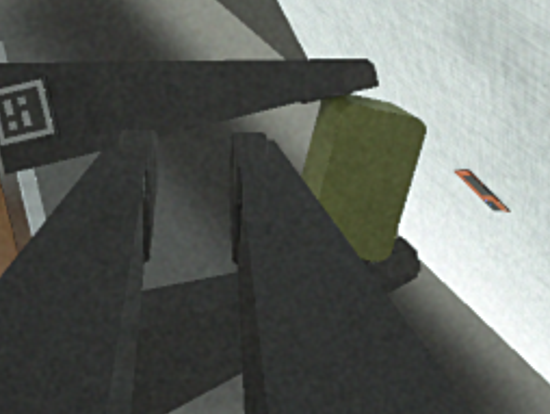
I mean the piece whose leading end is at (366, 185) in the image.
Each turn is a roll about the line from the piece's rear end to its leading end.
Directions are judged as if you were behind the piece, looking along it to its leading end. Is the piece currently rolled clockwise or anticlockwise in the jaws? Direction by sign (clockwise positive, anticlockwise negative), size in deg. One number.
-26
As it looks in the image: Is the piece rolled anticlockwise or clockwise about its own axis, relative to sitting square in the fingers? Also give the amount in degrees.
26° clockwise
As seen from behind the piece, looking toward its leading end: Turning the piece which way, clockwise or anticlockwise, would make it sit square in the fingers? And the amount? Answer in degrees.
26° clockwise
